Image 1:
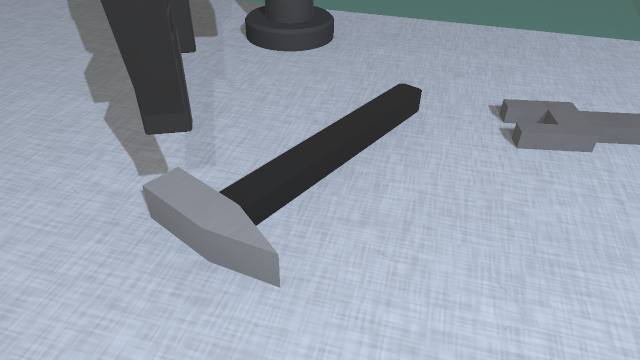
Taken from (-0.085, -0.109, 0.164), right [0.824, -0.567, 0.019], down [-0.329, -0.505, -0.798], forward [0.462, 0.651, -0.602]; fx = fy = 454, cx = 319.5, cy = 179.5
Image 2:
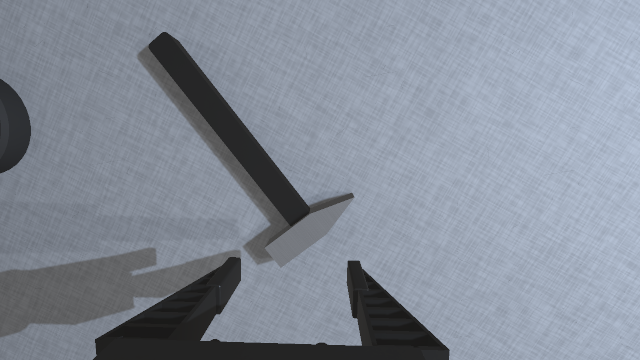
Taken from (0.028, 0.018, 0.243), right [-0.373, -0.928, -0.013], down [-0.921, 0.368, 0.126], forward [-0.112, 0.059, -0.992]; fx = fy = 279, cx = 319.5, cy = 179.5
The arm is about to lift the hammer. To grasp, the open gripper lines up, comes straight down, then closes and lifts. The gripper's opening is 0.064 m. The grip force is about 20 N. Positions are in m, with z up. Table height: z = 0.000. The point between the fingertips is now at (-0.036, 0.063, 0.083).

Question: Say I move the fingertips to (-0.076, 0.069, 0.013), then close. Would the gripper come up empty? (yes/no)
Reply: yes

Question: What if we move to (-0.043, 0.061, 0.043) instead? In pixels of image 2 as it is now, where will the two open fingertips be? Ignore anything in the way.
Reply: (263, 253) and (348, 255)

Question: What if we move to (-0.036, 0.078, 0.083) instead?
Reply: (218, 277) and (323, 280)
